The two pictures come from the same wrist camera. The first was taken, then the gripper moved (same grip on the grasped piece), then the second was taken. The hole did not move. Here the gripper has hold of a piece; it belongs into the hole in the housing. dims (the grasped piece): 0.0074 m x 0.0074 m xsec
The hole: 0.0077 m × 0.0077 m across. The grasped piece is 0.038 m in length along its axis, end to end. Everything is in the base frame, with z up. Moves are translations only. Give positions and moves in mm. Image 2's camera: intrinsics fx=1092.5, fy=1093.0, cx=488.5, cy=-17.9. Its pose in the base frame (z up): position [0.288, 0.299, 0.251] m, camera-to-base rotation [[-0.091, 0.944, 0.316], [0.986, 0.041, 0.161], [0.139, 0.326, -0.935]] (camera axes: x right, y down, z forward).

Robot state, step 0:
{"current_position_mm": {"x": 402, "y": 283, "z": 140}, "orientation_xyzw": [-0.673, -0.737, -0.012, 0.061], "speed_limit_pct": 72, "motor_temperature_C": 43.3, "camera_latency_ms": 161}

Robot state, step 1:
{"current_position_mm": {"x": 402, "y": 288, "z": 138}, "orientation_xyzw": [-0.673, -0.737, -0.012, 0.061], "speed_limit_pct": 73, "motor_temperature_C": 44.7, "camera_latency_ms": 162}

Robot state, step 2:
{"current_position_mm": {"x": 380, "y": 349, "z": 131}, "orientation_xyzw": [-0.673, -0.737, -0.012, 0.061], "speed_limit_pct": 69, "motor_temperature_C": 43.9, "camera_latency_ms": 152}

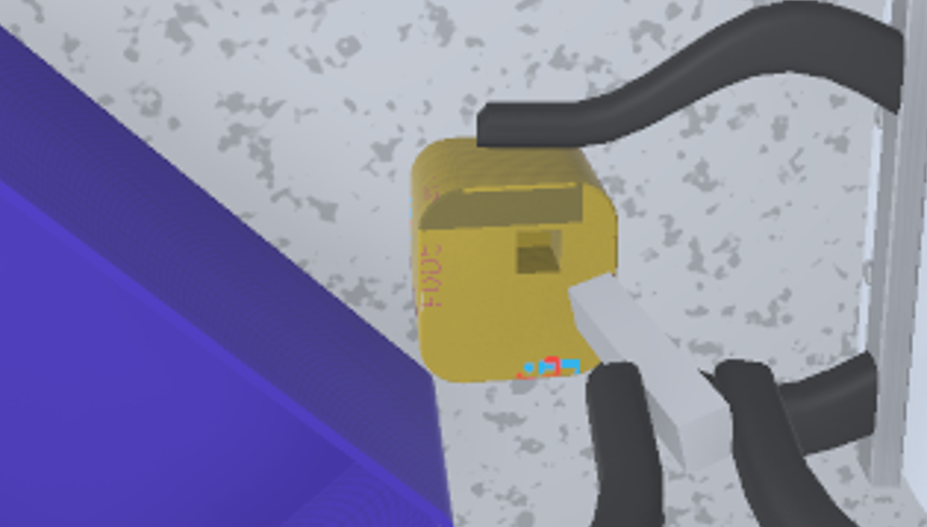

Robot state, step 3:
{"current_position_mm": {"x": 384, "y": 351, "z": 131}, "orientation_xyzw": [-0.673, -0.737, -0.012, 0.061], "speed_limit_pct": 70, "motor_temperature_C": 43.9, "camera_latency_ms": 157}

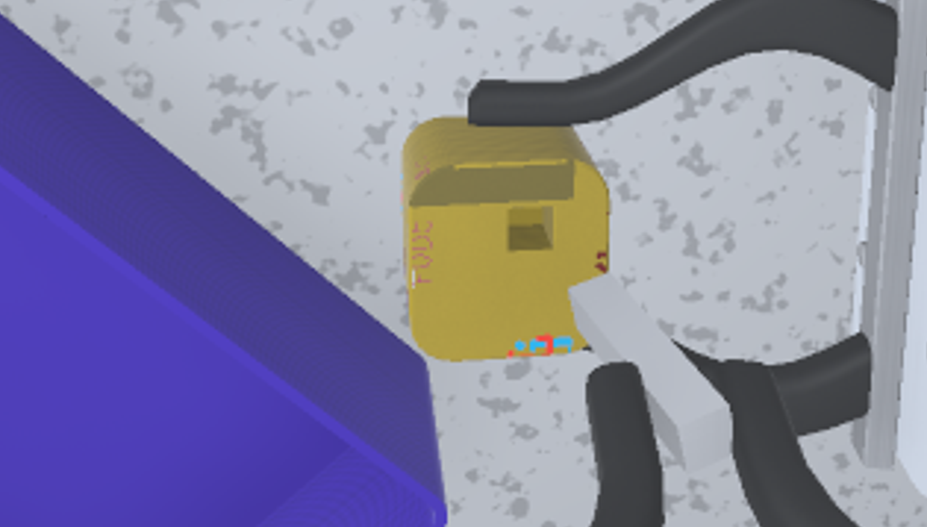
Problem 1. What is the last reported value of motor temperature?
43.9 C
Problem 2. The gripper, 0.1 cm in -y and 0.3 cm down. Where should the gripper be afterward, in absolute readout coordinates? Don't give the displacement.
{"x": 384, "y": 350, "z": 128}
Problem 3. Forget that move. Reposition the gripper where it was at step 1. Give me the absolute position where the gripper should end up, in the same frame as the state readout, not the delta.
{"x": 402, "y": 288, "z": 138}
